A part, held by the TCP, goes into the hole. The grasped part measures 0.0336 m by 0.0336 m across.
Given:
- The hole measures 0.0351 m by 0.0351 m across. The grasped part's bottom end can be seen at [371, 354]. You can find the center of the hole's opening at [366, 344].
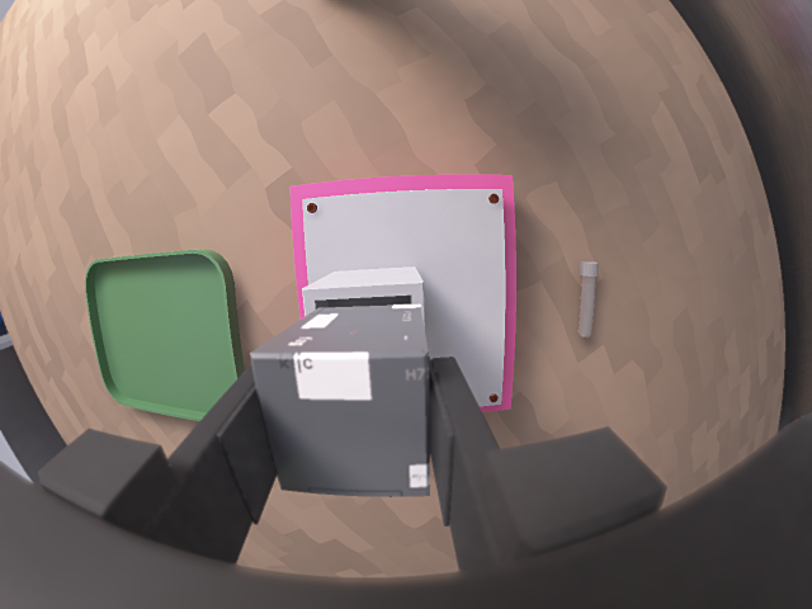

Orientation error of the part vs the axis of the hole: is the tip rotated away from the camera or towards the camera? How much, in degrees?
1° away

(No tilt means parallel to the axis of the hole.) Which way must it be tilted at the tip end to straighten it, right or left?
left

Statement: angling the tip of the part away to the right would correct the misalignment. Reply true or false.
false
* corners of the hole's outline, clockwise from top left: [314, 300], [411, 295], [415, 385], [325, 388]
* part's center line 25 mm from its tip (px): [360, 384]
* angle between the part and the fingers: 6°
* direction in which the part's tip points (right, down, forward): [0.03, -0.15, 0.99]
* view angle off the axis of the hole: 19°
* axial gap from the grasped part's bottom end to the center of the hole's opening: 10.7 mm
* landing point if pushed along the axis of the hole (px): [374, 344]
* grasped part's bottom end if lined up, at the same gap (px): [363, 354]
